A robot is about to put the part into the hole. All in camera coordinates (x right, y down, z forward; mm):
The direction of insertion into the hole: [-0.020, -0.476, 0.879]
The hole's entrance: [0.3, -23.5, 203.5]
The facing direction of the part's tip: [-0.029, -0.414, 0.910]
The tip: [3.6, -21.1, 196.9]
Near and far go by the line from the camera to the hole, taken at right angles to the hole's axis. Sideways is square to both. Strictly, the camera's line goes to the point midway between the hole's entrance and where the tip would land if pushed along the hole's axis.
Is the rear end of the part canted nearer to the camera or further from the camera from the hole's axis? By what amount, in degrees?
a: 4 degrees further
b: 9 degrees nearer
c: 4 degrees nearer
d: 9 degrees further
c
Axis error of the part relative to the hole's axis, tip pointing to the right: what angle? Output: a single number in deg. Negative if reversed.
-1
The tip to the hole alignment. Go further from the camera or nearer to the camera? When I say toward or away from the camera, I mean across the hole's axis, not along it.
Further
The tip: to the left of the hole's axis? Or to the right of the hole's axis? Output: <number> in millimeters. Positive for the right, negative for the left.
3.3
